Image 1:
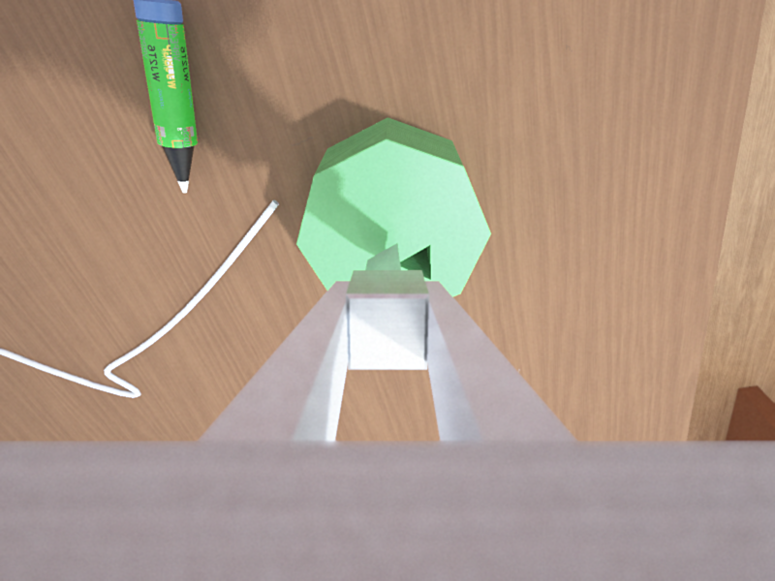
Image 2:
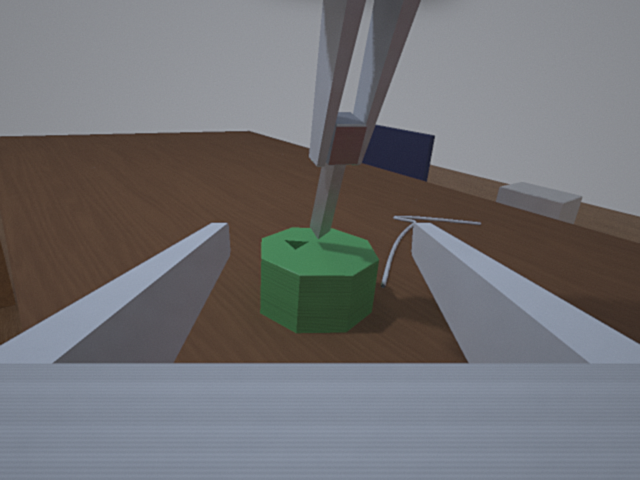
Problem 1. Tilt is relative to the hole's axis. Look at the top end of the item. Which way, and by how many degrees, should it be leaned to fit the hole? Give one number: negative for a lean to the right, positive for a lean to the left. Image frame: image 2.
+5.9°
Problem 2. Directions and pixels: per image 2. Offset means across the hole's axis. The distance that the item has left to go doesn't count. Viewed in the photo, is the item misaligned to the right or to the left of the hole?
Right
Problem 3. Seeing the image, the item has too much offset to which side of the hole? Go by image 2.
The right
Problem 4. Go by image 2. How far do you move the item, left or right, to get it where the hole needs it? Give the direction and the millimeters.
17 mm left
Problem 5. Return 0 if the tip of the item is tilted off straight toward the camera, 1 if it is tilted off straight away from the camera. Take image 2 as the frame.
1
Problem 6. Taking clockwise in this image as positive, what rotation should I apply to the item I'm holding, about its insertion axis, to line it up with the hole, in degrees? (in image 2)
-3.7°
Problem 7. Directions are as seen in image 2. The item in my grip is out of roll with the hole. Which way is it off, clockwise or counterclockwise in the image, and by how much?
Clockwise, by 3.7°.
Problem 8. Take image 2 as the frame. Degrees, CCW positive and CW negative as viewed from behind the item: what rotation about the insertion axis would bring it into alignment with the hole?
3.7°
